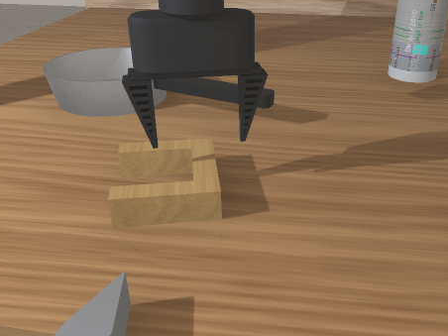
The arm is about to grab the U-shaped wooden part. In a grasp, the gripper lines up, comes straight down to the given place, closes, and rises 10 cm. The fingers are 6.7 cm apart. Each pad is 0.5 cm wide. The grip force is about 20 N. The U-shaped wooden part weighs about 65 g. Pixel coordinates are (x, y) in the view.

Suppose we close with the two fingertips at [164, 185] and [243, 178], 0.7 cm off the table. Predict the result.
It's held firmly, and lifts cleanly.
